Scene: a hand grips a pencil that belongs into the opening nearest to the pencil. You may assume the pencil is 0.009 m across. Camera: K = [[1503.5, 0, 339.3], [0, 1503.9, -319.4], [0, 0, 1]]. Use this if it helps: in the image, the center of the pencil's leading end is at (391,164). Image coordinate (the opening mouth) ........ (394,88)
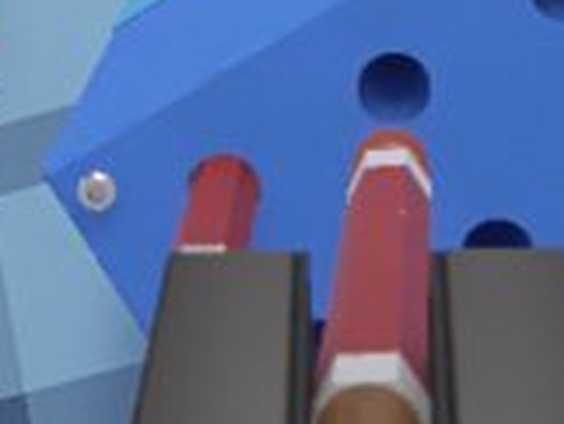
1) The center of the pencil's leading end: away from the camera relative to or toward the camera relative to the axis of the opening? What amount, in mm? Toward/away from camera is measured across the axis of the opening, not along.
away, 5 mm

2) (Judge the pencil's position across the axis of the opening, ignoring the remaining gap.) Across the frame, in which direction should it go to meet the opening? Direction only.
right

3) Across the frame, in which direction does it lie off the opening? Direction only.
left

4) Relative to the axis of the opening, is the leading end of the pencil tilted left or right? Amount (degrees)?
right, 2 deg

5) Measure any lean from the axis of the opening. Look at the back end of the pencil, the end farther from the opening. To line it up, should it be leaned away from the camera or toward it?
Away

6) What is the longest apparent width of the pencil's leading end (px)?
61 px

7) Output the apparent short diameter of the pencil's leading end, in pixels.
59 px

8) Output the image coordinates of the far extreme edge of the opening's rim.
(396,124)

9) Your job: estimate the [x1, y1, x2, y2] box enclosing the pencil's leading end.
[361, 134, 421, 194]

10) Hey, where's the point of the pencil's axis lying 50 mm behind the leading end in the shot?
(379,317)

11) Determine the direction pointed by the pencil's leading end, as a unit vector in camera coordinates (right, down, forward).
[0.06, 0.06, 1.00]

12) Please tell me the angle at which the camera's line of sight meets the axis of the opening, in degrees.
19 deg

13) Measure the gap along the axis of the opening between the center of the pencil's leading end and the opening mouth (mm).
12 mm

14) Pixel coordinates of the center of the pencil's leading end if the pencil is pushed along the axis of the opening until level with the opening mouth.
(389,125)

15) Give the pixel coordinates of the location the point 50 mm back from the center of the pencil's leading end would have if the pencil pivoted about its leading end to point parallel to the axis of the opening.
(404,398)
